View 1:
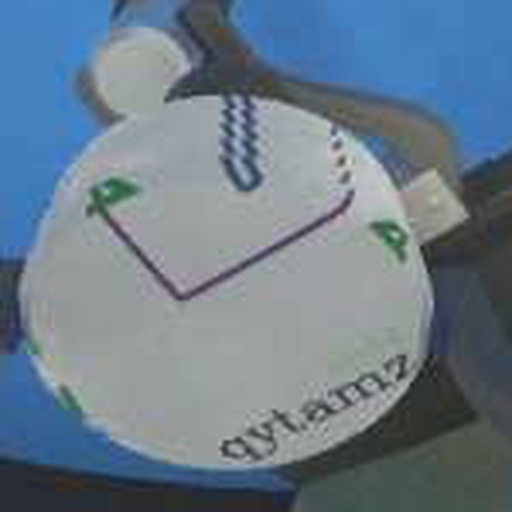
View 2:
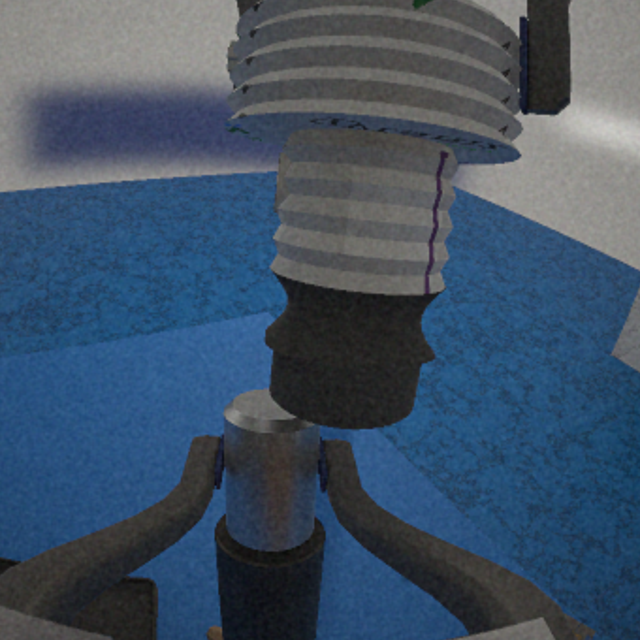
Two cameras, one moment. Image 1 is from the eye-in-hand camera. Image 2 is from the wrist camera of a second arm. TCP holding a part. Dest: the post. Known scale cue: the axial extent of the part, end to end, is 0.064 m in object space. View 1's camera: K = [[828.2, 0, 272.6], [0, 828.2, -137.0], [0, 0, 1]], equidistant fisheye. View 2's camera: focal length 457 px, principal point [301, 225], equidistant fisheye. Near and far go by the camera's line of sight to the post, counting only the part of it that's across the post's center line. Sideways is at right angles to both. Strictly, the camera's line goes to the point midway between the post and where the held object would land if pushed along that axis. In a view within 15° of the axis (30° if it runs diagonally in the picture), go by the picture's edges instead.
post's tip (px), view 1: [137, 79]
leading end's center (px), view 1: [229, 125]
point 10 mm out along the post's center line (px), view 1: [126, 99]
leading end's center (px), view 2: [341, 395]
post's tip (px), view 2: [272, 403]
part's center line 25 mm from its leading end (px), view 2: [359, 259]
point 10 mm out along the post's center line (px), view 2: [273, 359]
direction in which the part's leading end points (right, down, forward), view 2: [-0.10, 0.99, 0.06]
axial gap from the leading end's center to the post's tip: 0.81 cm
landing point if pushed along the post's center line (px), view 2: [338, 435]
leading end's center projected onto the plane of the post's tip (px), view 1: [232, 108]

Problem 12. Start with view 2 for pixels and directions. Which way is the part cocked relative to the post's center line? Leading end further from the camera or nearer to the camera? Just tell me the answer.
further

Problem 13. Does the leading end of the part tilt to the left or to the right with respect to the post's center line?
left

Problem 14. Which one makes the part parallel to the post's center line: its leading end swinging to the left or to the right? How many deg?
right, 4 degrees

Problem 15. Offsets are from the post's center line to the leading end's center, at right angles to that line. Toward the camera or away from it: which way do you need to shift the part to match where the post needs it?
Away

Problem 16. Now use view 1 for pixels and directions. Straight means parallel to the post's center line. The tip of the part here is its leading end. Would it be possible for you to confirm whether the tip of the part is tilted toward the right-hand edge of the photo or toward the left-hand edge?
It is tilted toward the left-hand edge.

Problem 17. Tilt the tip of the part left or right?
Right
